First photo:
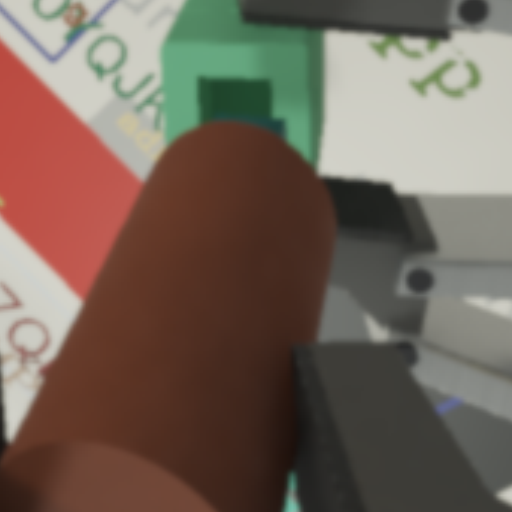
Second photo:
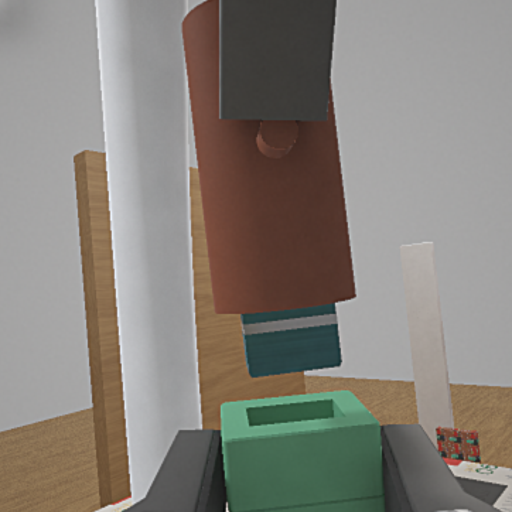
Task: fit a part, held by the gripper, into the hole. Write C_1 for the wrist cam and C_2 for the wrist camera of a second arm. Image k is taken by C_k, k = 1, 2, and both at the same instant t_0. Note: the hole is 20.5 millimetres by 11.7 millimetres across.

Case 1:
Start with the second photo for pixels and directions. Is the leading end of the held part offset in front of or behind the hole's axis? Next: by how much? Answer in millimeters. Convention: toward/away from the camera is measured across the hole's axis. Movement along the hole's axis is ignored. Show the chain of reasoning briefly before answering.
The second photo: tip at [292, 367], hole at [293, 411]
The first photo: tip at [253, 170], hole at [235, 136]
Let g be the gap along the axis, d the offset away from the second photo's camera, and s the offset to the right in the second photo
s ≈ 0.6 mm
In the second photo it looks 9.0 mm out along the axis: 0.94 g + 0.34 d = 9.0
In the first photo it looks 3.9 mm across the axis (right is positive): -0.99 d - 0.15 s = 3.9
Solving: g = 11.0 mm, d = -4.0 mm
Answer: In front, 4.0 mm
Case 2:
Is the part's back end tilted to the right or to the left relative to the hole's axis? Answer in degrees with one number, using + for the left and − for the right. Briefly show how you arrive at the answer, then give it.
Tip at [292, 367]
50 mm back along its center line: [265, 133]
If it were straight, that would be at [273, 130]
The difference has a component of 8.9 px to the left
At about 4.77 px/mm, that's 8.9 / 4.77 = 1.9 mm
Its back end leans asin(1.9 / 50) = 2° that way, so its tip points to the right
Answer: +2
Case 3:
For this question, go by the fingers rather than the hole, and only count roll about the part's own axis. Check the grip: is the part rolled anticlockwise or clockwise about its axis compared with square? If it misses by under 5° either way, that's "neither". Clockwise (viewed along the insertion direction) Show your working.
Across its tip, its midline runs from [250, 373] to [334, 362]
Square in the fingers, that would run from [250, 372] to [334, 362]
So it's rolled about 1° anticlockwise
Answer: neither
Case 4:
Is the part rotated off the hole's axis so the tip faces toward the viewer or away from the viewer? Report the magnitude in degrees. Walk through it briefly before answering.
If it were straight, the part would be seen about 75° from end-on
It's seen about 78° from end-on
Its back end leans 78 - 75 = 3° away from the viewer, so its tip points toward the viewer
Answer: Toward, 3°
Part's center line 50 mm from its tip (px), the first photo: [176, 396]
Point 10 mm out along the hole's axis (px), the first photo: [227, 165]
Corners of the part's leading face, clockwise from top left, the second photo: [248, 368], [329, 358], [340, 366], [251, 378]
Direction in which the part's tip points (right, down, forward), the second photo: [0.12, 0.99, 0.00]
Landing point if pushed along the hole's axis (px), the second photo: [296, 418]
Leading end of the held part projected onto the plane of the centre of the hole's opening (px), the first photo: [261, 138]
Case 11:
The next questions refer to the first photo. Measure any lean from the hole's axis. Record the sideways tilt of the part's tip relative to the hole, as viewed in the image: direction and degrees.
Right, 3°
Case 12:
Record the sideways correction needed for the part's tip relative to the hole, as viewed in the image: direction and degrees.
Left, 3°
